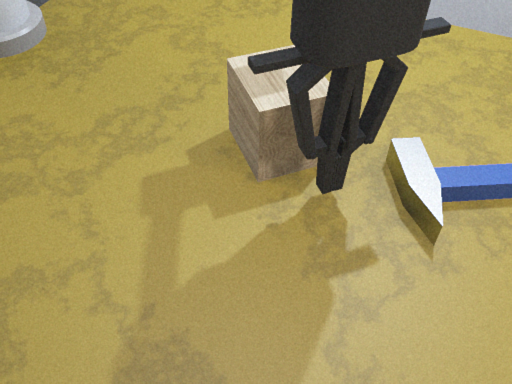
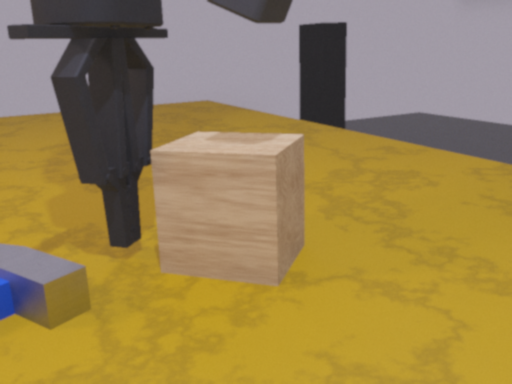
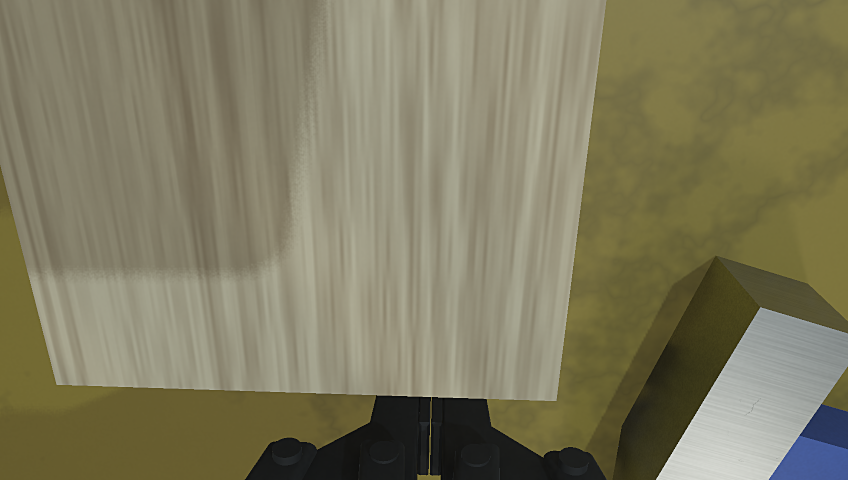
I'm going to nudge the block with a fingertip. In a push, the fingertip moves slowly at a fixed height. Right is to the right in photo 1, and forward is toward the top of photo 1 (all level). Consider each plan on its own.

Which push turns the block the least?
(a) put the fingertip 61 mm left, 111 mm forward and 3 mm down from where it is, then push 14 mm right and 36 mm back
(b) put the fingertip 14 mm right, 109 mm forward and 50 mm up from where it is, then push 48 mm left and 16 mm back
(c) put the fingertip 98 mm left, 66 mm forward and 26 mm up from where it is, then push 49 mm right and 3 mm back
(a)

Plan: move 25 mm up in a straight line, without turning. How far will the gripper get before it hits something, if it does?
All the way

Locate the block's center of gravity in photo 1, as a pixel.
(278, 112)

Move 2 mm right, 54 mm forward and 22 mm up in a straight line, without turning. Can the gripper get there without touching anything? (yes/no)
no

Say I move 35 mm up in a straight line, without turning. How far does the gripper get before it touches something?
All the way

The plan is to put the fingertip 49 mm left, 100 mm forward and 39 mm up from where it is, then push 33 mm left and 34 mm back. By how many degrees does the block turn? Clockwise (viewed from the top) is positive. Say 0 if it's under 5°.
-16
